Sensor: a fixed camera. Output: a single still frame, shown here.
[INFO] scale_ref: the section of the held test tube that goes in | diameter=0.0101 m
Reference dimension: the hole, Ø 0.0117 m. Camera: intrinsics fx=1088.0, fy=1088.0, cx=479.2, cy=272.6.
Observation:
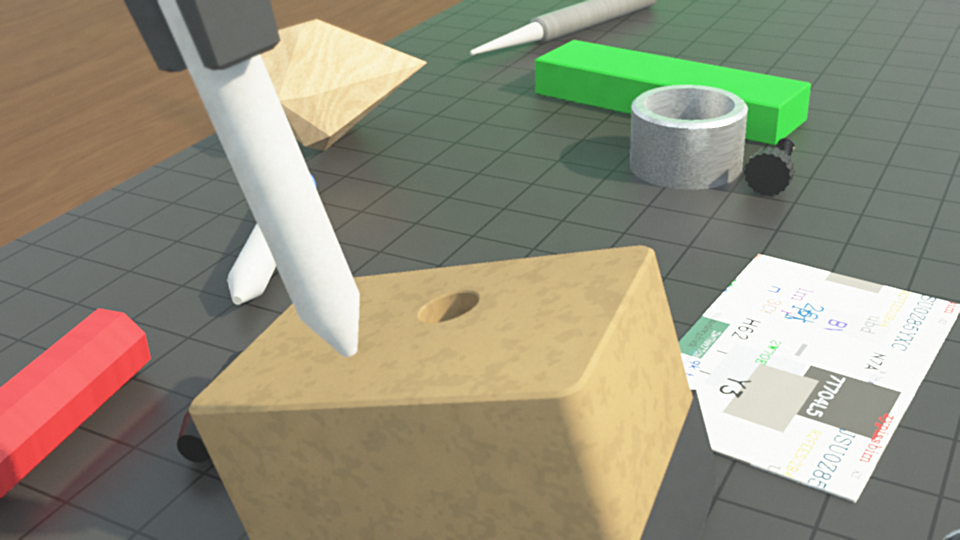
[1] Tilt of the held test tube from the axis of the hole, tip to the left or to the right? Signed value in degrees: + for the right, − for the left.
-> 1
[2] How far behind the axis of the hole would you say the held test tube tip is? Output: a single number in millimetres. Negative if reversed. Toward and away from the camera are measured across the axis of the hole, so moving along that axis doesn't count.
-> -24.3
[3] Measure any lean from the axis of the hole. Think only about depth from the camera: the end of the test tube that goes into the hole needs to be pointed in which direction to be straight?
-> Toward the camera
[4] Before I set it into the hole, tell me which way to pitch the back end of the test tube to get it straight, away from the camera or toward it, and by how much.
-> Away from the camera by 2°
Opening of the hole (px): (448, 306)
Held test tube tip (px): (349, 352)
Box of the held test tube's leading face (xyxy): [342, 348, 356, 357]
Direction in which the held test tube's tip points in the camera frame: [0.31, 0.86, 0.42]
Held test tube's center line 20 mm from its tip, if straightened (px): (305, 243)
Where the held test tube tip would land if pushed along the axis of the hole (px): (368, 398)
